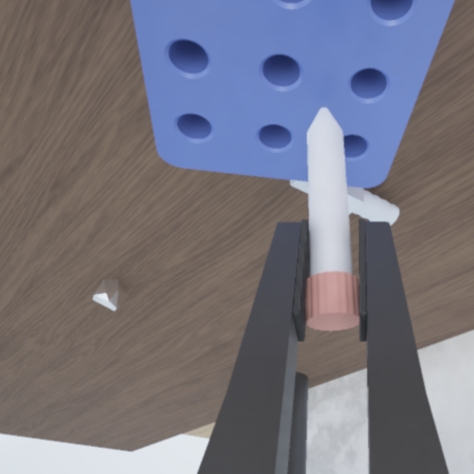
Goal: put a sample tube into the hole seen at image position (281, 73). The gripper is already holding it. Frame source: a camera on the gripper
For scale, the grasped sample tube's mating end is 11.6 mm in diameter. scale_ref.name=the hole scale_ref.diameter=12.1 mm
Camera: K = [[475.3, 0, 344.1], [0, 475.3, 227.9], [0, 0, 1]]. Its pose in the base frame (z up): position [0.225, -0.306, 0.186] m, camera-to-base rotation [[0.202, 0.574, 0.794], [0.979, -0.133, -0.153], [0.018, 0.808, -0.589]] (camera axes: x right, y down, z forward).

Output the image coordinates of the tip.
[323, 110]

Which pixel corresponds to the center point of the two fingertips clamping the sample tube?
[334, 234]

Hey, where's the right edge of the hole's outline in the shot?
[300, 74]

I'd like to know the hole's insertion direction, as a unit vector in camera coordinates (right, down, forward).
[-0.02, -0.81, 0.59]

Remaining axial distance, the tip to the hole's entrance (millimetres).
3.5 mm

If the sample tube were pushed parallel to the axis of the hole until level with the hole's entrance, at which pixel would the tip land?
[324, 103]

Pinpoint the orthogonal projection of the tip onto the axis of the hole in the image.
[280, 80]

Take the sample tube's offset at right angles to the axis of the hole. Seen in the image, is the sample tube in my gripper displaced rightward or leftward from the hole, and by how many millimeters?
Rightward, 14.6 mm

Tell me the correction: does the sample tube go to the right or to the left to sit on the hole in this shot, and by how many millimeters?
To the left, 14.6 millimeters

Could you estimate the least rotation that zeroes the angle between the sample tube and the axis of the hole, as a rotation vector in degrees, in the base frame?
[1, -7, 0]

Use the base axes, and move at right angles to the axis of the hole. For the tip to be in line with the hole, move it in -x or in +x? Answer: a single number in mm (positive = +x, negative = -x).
-14.8

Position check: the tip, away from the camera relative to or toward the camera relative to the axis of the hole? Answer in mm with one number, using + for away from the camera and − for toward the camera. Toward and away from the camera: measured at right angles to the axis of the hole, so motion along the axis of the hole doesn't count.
10.8

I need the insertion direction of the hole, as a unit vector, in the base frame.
[0.00, 0.00, -1.00]

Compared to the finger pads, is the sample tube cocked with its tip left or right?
left

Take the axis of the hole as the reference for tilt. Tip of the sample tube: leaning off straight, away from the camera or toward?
Toward

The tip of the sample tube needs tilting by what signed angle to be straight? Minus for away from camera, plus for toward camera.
-6°

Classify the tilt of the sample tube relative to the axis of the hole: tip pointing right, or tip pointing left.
left

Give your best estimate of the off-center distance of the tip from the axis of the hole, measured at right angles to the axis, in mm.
18.1 mm

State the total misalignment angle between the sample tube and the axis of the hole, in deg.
7°
